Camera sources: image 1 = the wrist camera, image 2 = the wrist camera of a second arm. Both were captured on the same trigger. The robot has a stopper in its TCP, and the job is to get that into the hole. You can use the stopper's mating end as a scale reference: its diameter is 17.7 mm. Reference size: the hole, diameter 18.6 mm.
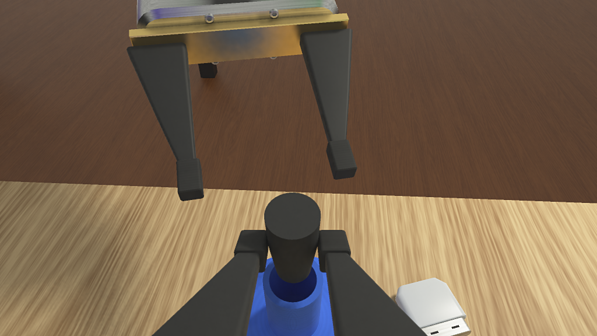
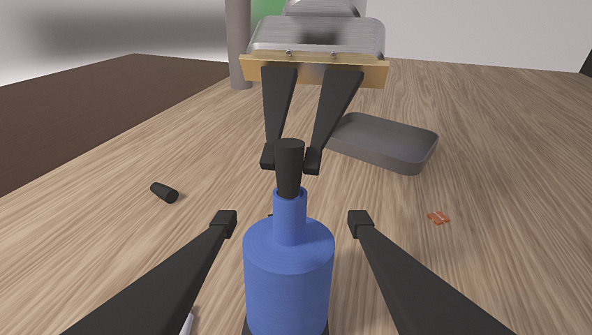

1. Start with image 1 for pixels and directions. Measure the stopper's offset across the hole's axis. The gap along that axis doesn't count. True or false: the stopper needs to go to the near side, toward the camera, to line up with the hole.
True
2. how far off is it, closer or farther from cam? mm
farther, 4.6 mm
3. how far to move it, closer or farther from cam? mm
closer, 4.6 mm
